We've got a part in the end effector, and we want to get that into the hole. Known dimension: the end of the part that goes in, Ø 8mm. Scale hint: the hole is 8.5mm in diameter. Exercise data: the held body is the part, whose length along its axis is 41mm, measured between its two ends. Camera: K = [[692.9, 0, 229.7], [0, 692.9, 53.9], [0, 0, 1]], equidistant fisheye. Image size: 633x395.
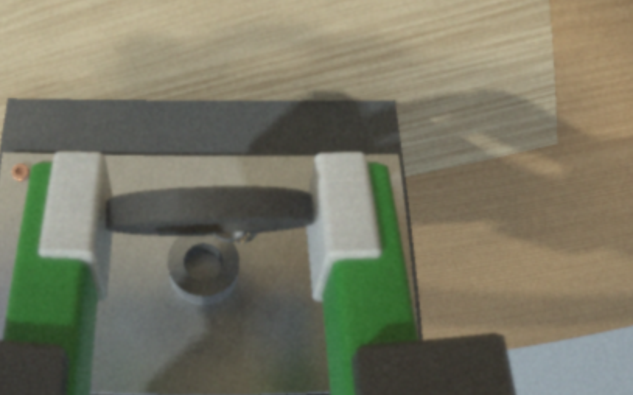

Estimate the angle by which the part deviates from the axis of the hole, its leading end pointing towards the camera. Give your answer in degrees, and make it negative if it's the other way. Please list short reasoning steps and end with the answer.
Leading end at (241, 224)
30 mm back along its center line: (197, 210)
If it were straight, that would be at (249, 166)
The difference has a component of 42.3 px nearer to the camera
At about 5.79 px/mm, that's 42.3 / 5.79 = 7.3 mm
Its tail end leans asin(7.3 / 30) = 14° that way, so its leading end points further from the camera
Final answer: -14

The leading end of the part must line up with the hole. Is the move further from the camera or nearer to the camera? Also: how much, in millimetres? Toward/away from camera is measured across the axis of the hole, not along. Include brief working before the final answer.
Leading end at (241, 224), hole at (203, 261)
Gap along the axis ≈ 11.4 mm
Pushed straight in, it lands at (239, 240)
Its miss has a component of 22.8 px further from the camera
Scale that way ≈ 4.43 px/mm
Offset = 22.8 / 4.43 = 5.1 mm
Final answer: Nearer, 5.1 mm

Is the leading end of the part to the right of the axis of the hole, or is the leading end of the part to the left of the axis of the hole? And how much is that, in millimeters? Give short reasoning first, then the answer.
Leading end at (241, 224), hole at (203, 261)
Gap along the axis ≈ 11.4 mm
Pushed straight in, it lands at (239, 240)
Its miss has a component of 34.9 px to the right
Scale that way ≈ 4.67 px/mm
Offset = 34.9 / 4.67 = 7.5 mm
Final answer: Right, 7.5 mm

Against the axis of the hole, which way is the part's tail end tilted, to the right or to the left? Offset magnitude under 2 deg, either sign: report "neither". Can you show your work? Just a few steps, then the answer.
Leading end at (241, 224)
30 mm back along its center line: (197, 210)
If it were straight, that would be at (249, 166)
The difference has a component of 49.3 px to the left
At about 6.24 px/mm, that's 49.3 / 6.24 = 7.9 mm
Its tail end leans asin(7.9 / 30) = 15° that way, so its leading end points to the right
Final answer: Left
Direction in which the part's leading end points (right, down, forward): [0.25, 0.31, 0.92]
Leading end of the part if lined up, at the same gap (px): (202, 246)
